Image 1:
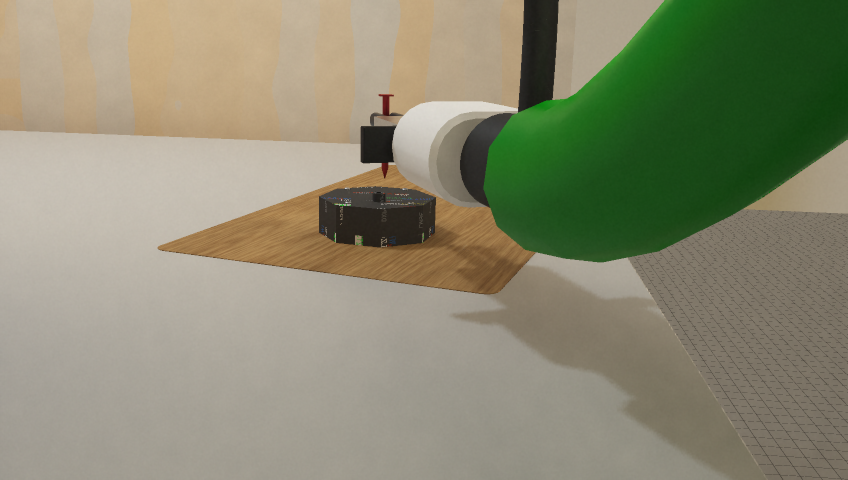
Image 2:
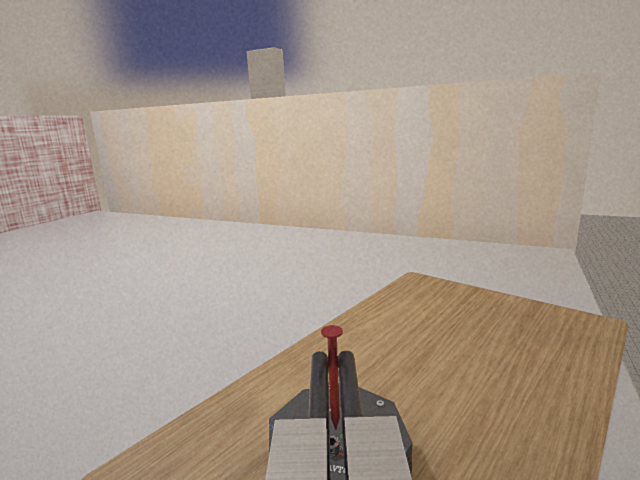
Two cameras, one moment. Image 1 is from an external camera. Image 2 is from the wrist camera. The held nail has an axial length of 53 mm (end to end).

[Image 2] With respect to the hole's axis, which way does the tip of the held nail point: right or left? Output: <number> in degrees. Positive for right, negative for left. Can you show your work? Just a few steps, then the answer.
Tip at (335, 429)
50 mm back along its center line: (332, 337)
If it were straight, that would be at (332, 337)
The difference has a component of 0.0 px left
At about 2.24 px/mm, that's 0.0 / 2.24 = 0.0 mm
Its rear end leans asin(0.0 / 50) = 0° that way
So: 0
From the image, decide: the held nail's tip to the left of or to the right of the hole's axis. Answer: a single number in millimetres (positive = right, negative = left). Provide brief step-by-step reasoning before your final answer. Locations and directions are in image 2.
Tip at (335, 429), hole at (330, 441)
Gap along the axis ≈ 10.0 mm
Pushed straight in, it lands at (336, 446)
Its miss has a component of 5.5 px right
Scale that way ≈ 2.03 px/mm
Offset = 5.5 / 2.03 = 2.7 mm
So: 2.7
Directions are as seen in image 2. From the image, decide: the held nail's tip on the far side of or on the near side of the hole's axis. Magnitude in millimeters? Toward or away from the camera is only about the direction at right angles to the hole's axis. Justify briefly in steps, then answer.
Image 2: tip at (335, 429), hole at (330, 441)
Image 1: tip at (384, 178), hole at (379, 192)
Let g be the gap along the axis, d the offset away from image 2's camera, and s the offset to the right in image 2
s ≈ 2.7 mm
In image 2 it looks 5.0 mm out along the axis: 0.72 g + 0.69 d - 0.01 s = 5.0
In image 1 it looks 9.5 mm out along the axis: 0.98 g + 0.18 d + 0.06 s = 9.5
Solving: g = 10.1 mm, d = -3.3 mm
So: 3.3 mm to the near side
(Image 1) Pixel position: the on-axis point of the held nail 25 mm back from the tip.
(385, 139)
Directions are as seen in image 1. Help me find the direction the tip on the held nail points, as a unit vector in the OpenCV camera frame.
[-0.03, 0.97, 0.24]
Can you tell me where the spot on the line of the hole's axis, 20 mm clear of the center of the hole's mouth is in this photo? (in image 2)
(329, 407)
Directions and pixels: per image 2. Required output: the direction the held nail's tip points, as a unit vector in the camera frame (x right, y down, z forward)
[0.04, 0.96, 0.27]
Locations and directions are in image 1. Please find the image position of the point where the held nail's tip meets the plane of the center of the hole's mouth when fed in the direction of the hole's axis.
(384, 193)
